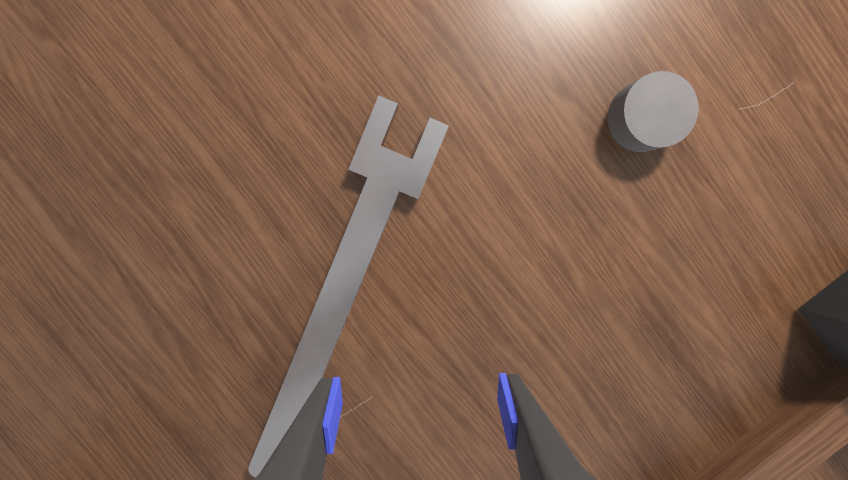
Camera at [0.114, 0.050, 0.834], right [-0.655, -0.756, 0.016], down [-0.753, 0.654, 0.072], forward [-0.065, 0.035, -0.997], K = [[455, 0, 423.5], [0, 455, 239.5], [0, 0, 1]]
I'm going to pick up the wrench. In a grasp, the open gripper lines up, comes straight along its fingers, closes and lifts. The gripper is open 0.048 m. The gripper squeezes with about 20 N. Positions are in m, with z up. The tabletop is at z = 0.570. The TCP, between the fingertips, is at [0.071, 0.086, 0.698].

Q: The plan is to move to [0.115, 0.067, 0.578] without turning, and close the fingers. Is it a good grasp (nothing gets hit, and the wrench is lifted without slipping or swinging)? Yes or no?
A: No

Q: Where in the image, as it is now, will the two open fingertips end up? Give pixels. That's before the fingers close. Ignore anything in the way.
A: [351, 225] and [436, 224]

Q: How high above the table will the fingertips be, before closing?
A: 0.008 m

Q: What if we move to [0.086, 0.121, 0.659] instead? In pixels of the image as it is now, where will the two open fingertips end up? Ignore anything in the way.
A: [265, 381] and [388, 378]

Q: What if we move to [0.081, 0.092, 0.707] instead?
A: [298, 391] and [466, 387]

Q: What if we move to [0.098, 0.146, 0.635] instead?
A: [224, 376] and [332, 374]

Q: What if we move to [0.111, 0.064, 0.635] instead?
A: [343, 233] and [452, 231]

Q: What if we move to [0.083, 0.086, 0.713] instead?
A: [304, 382] and [481, 378]

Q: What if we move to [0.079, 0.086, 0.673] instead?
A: [339, 346] and [472, 343]

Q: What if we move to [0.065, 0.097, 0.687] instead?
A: [334, 410] and [478, 407]

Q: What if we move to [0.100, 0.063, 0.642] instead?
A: [359, 251] and [472, 249]
